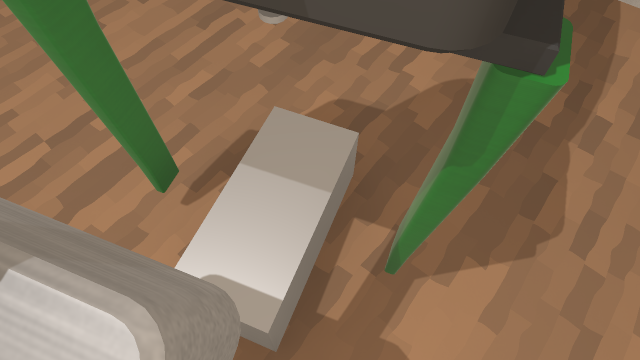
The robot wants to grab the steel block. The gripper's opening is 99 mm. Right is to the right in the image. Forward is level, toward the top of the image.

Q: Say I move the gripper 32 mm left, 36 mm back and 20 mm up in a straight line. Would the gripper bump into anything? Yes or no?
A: No
